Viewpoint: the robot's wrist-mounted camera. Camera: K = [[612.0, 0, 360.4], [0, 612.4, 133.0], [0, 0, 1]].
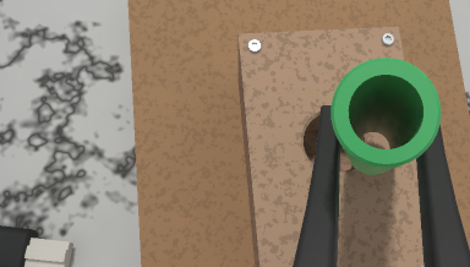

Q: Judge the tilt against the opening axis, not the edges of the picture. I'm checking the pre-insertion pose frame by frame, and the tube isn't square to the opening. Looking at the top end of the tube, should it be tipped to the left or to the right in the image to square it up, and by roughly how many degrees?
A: To the right, about 11°
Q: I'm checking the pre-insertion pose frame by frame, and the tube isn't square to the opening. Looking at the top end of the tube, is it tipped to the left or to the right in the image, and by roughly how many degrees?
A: To the left, about 11°
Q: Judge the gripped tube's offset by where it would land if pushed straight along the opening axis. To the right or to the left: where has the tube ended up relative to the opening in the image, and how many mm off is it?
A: To the right, 12.2 mm
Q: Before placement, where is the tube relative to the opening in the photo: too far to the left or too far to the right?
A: It's too far to the right.
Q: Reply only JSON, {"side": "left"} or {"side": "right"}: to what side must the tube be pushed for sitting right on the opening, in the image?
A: {"side": "left"}
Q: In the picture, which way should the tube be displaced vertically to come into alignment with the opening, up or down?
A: Up
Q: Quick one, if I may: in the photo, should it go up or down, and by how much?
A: Up, 4.5 mm
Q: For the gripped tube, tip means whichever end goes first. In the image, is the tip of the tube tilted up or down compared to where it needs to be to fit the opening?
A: up
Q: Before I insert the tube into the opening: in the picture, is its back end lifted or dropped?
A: Dropped
